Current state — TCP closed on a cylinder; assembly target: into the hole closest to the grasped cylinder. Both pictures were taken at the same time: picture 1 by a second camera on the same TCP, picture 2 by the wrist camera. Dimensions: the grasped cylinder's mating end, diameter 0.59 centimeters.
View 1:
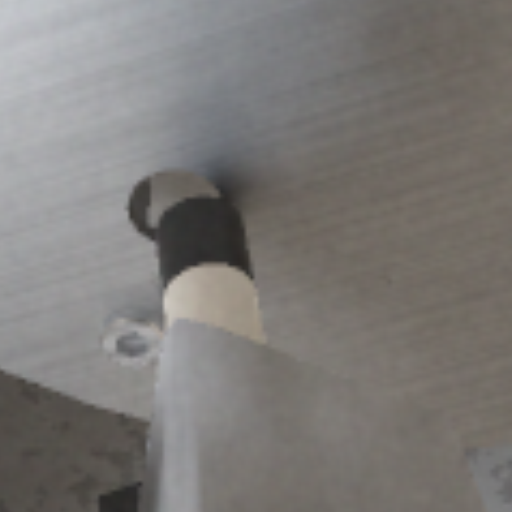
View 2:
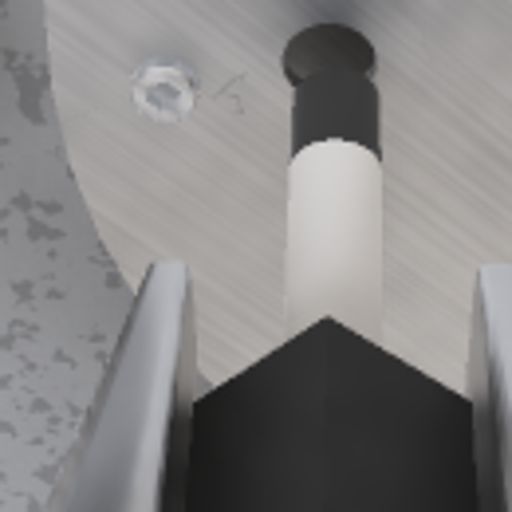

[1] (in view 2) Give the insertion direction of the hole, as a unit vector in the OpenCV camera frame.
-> [0.00, -0.62, 0.78]
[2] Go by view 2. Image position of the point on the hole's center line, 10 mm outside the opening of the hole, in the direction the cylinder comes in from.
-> (328, 155)
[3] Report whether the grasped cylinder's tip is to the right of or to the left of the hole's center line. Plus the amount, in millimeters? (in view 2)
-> Right, 0.5 mm
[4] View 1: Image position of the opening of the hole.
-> (175, 208)
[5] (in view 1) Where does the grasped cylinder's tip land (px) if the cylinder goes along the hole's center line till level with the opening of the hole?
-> (199, 211)
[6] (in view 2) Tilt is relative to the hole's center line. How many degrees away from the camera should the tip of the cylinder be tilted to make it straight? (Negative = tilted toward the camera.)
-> 8°
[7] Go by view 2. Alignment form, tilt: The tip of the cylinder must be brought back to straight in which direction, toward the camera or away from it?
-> The tip must be brought back 8° away from the camera.
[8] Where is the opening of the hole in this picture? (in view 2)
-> (329, 62)
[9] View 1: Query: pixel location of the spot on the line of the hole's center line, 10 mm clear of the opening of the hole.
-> (170, 304)
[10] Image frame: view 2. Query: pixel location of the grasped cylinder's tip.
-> (336, 93)
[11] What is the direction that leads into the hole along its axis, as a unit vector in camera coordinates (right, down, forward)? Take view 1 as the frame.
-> [0.00, -0.62, 0.78]
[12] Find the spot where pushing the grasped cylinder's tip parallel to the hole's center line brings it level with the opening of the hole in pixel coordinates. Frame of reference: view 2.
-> (336, 80)
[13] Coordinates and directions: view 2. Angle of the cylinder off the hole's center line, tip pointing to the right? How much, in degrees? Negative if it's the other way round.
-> 0
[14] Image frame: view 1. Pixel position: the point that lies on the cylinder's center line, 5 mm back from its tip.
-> (206, 274)
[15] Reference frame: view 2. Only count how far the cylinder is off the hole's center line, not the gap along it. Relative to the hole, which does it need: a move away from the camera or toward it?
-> toward
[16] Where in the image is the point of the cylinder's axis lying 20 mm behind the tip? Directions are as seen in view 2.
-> (333, 329)
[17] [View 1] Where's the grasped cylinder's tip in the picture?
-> (198, 223)
